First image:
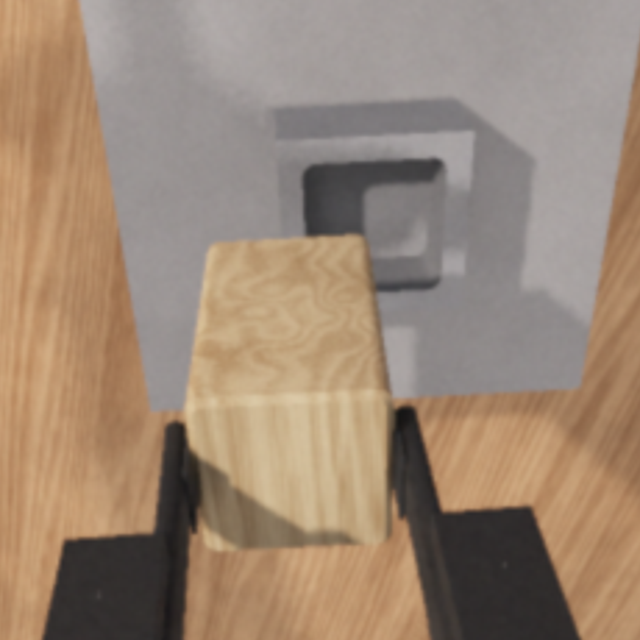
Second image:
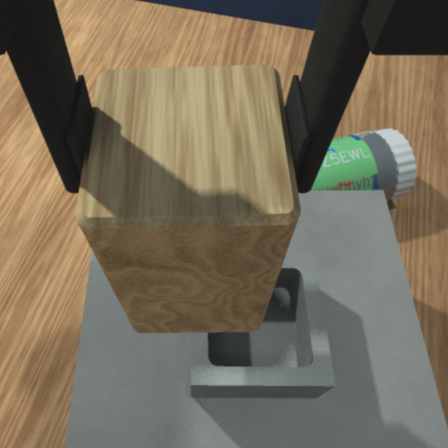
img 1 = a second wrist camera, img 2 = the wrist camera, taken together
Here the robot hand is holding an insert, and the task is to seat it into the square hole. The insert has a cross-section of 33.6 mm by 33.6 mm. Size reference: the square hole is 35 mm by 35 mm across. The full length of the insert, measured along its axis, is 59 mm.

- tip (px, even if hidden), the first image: [292, 308]
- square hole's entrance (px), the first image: [374, 229]
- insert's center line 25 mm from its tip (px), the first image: [292, 370]
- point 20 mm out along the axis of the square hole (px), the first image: [382, 266]
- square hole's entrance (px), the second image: [257, 314]
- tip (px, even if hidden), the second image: [195, 272]
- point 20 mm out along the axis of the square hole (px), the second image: [264, 294]
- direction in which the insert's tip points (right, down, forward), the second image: [0.04, 0.53, 0.85]
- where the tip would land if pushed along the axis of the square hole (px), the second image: [196, 314]
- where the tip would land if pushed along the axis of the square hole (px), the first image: [288, 235]
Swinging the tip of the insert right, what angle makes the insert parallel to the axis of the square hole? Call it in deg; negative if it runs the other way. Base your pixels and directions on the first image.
-1
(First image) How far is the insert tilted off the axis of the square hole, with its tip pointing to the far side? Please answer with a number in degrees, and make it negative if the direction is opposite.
0
